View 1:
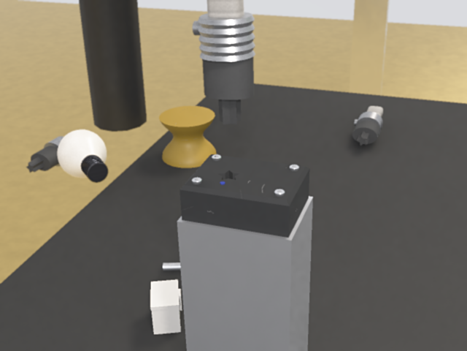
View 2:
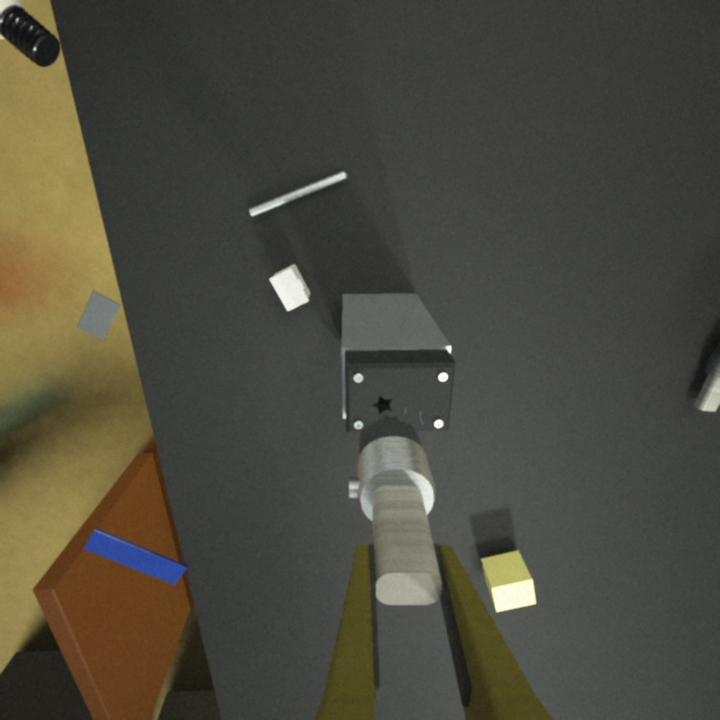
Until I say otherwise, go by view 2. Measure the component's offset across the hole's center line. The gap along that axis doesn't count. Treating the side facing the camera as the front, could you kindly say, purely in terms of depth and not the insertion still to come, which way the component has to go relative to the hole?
Toward the back
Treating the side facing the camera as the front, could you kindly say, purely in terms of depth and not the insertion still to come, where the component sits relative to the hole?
In front of it
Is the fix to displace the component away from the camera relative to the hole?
Yes
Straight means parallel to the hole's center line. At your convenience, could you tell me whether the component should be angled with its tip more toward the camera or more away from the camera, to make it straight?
Toward
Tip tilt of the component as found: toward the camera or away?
As found, the tip is tilted 3.9° away from the camera.
